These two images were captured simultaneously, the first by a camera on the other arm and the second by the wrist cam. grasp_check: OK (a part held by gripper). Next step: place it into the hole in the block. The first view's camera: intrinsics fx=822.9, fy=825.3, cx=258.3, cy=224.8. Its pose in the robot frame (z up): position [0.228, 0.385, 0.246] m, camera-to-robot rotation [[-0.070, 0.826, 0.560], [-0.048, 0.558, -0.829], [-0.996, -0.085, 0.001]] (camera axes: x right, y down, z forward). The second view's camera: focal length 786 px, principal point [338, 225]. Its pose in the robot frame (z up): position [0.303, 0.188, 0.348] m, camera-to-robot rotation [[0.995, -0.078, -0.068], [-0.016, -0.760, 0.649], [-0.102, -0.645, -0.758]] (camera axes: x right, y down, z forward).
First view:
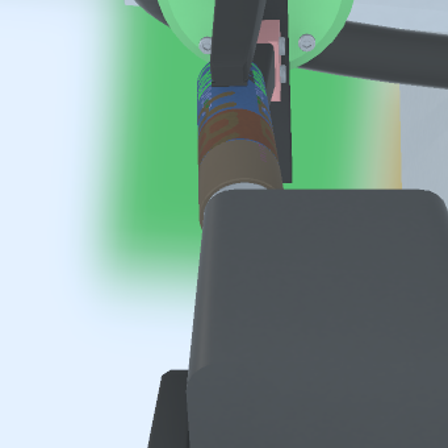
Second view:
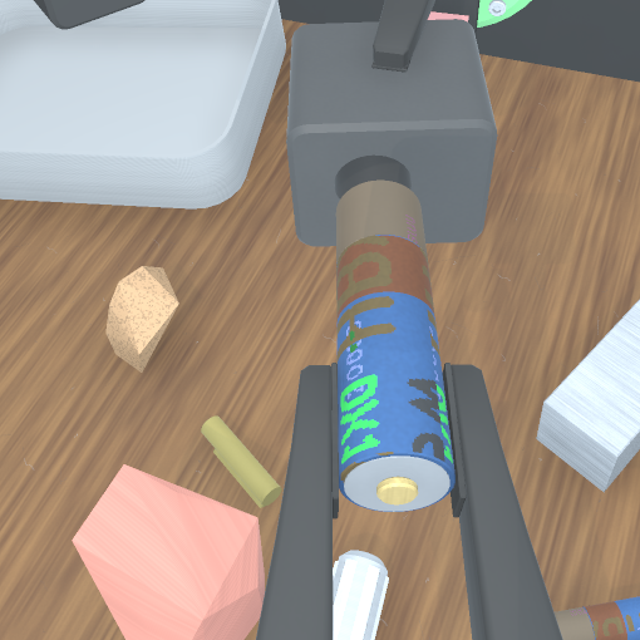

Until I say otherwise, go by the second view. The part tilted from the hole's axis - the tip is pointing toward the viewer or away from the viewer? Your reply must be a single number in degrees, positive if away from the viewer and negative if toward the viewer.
4.0

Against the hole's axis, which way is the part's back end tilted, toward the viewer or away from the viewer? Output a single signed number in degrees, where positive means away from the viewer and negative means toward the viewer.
-4.0

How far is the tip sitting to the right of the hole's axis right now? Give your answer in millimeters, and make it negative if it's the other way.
0.7

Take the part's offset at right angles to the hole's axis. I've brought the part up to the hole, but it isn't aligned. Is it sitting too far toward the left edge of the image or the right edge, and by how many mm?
The right edge, 0.7 mm

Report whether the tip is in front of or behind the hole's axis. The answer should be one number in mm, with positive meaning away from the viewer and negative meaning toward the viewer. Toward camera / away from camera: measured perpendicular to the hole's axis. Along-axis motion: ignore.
-9.3

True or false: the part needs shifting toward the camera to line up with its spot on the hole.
False

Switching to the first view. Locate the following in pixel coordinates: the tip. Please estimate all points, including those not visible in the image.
[243, 217]

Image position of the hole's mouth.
[306, 279]

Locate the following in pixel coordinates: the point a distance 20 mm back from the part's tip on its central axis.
[237, 156]

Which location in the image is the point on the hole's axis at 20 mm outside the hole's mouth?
[300, 203]

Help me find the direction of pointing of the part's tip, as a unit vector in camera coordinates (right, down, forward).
[0.07, 0.56, -0.83]

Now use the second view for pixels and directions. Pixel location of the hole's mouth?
[372, 184]

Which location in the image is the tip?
[378, 211]

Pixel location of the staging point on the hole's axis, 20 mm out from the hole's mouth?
[377, 264]

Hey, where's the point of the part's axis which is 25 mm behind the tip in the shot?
[386, 326]

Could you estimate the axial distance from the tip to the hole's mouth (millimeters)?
16.3

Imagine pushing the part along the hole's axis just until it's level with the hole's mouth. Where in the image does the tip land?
[374, 147]

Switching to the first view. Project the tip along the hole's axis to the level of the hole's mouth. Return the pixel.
[241, 280]

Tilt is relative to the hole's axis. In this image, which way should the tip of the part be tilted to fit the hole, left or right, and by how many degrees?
Left, 4.0 degrees

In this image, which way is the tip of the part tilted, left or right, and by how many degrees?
Right, 4.0 degrees
